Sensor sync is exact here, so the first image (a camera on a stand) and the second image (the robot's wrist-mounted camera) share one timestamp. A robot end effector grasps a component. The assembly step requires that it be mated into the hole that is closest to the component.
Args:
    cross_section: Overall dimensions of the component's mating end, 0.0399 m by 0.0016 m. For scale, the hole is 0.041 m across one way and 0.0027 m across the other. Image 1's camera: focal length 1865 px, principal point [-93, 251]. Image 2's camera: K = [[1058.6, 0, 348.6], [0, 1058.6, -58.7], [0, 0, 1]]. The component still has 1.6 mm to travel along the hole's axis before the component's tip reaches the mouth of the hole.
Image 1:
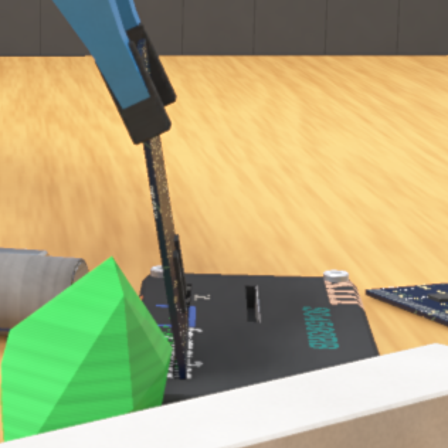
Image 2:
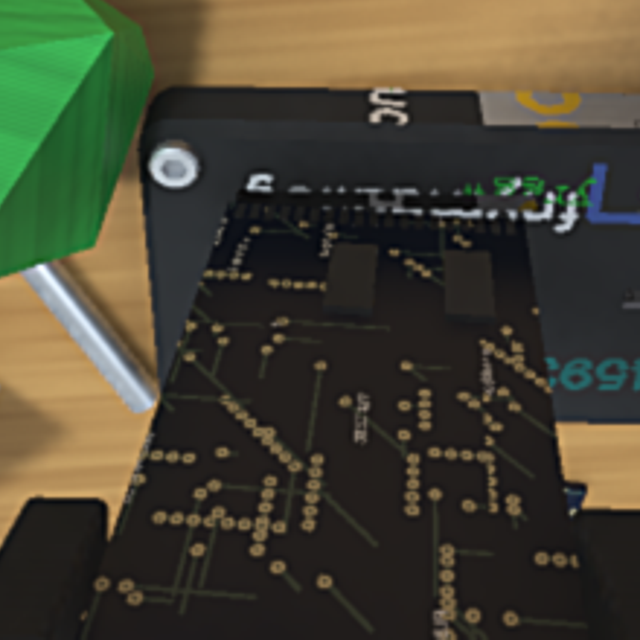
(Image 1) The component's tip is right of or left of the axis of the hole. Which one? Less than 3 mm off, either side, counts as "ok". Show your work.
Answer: Leading end at [184, 350], hole at [180, 355]
Gap along the axis ≈ 1.6 mm
Pushed straight in, it lands at [184, 357]
Its miss has a component of 4.4 px right
Scale that way ≈ 4.55 px/mm
Offset = 4.4 / 4.55 = 1.0 mm
=> ok
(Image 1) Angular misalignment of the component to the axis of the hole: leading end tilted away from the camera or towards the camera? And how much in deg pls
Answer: away, 4 degrees
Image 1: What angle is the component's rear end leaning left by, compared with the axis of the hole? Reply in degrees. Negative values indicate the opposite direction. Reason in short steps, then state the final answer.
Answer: Leading end at [184, 350]
30 mm back along its center line: [164, 220]
If it were straight, that would be at [187, 217]
The difference has a component of 23.2 px left
At about 4.63 px/mm, that's 23.2 / 4.63 = 5.0 mm
Its rear end leans asin(5.0 / 30) = 10° that way, so its leading end points right
=> 10
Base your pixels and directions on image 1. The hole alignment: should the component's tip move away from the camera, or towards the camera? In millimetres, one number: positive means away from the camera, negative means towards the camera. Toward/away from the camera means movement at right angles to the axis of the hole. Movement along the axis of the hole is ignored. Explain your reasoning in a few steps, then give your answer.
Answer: Image 1: leading end at [184, 350], hole at [180, 355]
Image 2: leading end at [375, 215], hole at [388, 201]
Let g be the gap along the axis, d the offset away from image 1's camera, and s the offset to the right in image 1
s ≈ 1.0 mm
In image 1 it looks 1.1 mm out along the axis: 0.97 g + 0.25 d = 1.1
In image 2 it looks -1.8 mm across the axis (right is positive): 1.0 d - 0.05 s = -1.8
Solving: g = 1.6 mm, d = -1.8 mm
=> 1.8
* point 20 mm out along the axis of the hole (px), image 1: [182, 267]
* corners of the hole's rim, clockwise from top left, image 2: [237, 190], [539, 196], [537, 212], [237, 206]
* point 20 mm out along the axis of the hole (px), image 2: [391, 313]
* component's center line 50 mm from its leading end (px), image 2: [346, 510]
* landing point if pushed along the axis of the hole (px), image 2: [375, 207]
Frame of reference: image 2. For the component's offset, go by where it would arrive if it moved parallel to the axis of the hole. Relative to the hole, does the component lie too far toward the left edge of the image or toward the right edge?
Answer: It lies too far toward the left edge.
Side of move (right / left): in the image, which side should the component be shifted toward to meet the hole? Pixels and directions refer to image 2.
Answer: Right
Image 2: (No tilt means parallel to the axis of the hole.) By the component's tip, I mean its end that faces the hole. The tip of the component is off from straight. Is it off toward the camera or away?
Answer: away
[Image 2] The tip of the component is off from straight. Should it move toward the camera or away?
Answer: toward
